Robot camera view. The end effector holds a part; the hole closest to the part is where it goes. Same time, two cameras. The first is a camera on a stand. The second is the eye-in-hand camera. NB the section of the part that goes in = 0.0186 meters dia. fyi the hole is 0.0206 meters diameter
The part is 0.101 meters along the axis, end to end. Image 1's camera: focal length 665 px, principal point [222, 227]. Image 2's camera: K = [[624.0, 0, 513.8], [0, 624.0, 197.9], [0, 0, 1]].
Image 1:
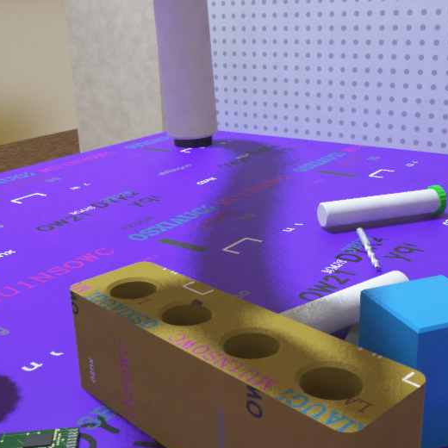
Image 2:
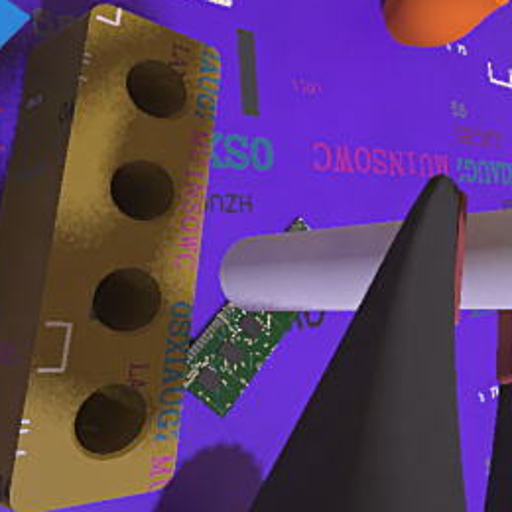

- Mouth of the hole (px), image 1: [186, 312]
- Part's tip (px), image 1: [192, 134]
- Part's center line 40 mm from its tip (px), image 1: [181, 20]
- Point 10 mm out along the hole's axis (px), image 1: [185, 289]
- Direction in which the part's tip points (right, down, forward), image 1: [0.08, 0.94, 0.33]
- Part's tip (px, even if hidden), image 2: [251, 273]
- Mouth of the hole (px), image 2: [130, 299]
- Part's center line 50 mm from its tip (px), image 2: [402, 264]
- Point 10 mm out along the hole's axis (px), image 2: [146, 298]
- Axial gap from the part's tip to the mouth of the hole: 71.3 mm
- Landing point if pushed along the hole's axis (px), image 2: [116, 287]
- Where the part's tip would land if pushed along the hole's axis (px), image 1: [201, 311]
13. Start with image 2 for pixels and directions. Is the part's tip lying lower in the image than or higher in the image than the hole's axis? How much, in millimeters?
Higher, 4.1 mm
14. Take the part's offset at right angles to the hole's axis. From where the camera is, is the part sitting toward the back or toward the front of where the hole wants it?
front
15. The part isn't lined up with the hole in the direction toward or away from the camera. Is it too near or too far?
Too near
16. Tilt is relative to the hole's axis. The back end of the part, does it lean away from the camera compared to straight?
Yes
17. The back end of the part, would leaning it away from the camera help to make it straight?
No
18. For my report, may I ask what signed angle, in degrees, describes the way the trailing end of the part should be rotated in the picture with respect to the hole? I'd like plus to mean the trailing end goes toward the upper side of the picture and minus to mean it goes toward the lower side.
+2°
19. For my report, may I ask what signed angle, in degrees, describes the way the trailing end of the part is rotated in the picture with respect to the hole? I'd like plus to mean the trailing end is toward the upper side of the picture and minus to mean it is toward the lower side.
-2°
